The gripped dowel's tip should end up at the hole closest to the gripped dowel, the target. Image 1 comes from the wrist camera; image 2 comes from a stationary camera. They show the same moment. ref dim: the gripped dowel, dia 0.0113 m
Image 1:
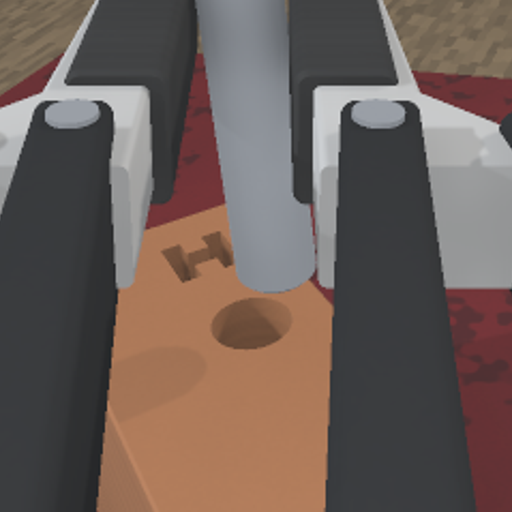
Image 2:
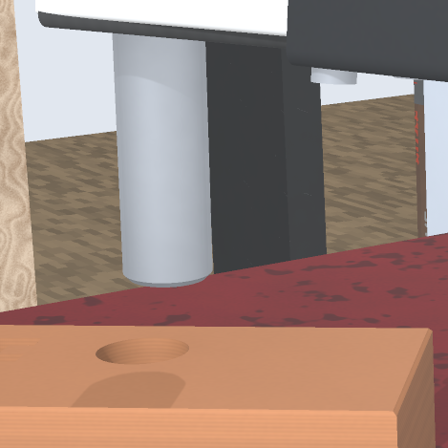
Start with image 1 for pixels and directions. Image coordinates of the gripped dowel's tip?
x=276, y=271
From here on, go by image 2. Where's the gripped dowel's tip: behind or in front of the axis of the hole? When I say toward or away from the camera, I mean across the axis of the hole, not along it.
behind
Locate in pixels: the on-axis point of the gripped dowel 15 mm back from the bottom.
x=163, y=162
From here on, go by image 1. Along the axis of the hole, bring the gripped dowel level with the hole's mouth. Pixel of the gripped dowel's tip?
x=283, y=324
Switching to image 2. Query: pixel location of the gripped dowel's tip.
x=168, y=276
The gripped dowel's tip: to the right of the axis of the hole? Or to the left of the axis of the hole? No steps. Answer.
right
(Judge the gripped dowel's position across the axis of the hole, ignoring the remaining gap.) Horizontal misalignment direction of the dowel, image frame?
right
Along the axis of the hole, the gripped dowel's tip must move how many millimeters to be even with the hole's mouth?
8.8 mm
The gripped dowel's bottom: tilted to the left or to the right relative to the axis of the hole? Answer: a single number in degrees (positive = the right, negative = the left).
-1
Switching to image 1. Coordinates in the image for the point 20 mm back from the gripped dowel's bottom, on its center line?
x=259, y=145
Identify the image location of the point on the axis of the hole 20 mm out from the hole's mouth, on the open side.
x=235, y=199
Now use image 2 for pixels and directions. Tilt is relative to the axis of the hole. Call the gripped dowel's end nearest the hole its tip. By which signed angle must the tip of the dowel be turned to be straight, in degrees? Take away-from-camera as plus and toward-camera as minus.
-2°
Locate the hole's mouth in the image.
x=142, y=350
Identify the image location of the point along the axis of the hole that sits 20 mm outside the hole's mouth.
x=132, y=196
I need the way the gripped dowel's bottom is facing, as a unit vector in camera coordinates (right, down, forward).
[-0.01, 0.96, 0.27]
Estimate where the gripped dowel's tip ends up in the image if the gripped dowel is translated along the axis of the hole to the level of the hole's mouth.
x=172, y=342
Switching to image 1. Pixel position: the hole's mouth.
x=251, y=322
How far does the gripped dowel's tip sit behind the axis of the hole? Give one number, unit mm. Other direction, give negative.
-1.4
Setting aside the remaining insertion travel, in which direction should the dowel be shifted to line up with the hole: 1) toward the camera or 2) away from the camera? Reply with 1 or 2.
2
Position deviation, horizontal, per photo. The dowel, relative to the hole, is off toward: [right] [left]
Right
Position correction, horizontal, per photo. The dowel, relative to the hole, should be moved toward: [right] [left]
Left
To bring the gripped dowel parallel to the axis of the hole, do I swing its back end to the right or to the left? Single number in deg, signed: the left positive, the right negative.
-1
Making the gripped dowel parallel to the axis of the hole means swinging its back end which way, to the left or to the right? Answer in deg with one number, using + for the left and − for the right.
-1
